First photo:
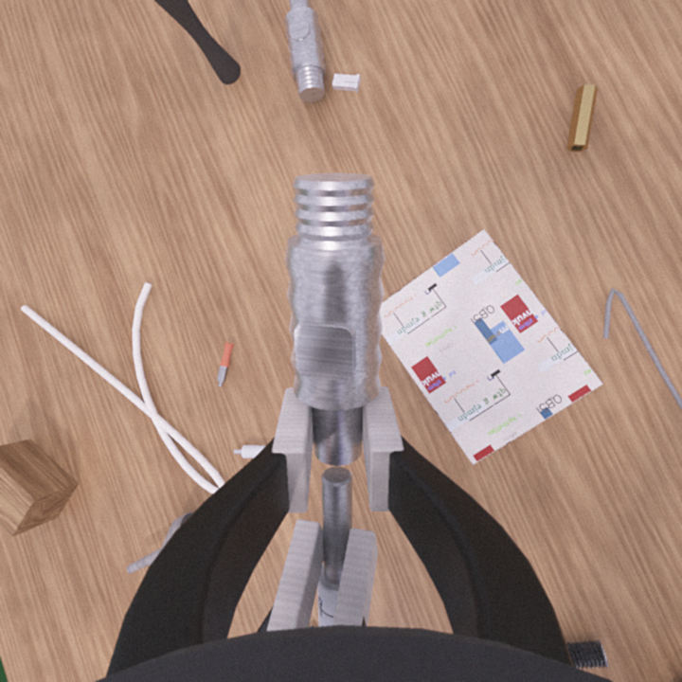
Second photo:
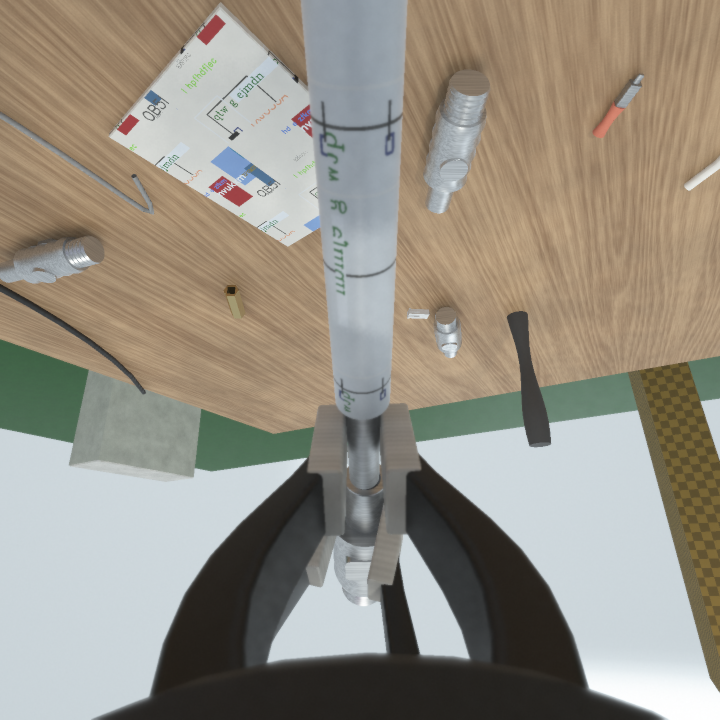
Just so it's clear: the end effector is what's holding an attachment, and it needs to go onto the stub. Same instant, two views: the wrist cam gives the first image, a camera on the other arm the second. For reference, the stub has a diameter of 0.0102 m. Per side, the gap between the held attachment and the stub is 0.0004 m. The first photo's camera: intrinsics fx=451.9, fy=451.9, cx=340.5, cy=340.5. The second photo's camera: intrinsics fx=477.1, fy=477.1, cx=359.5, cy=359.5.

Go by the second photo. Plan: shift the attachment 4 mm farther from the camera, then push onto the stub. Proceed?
No. That move goes the wrong way. Tilt the attachment's tail end 6 degrees farther from the camera, pivoting on its leading end. Shift the attachment 4 mm closer to the camera. Then slide it straight on.
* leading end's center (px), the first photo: x=338, y=449
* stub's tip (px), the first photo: x=336, y=474
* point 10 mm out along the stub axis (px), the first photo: x=336, y=448
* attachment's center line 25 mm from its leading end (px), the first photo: x=336, y=384
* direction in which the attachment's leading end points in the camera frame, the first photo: [0.01, 0.90, 0.44]
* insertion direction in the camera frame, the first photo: [0.01, 0.94, 0.34]
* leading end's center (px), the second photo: x=365, y=477
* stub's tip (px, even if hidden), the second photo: x=364, y=477
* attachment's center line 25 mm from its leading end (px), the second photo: x=364, y=515
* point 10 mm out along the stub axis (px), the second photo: x=364, y=491
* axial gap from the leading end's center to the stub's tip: 7 mm
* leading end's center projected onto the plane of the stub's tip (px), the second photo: x=365, y=467
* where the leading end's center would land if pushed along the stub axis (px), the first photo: x=338, y=467
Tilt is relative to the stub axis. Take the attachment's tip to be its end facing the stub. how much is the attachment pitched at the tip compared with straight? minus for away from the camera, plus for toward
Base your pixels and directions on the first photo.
-6°
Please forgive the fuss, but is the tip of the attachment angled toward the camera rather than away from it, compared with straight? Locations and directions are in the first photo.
No
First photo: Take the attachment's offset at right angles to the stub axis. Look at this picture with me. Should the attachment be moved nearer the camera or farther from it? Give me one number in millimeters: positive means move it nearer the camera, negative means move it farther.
+4 mm
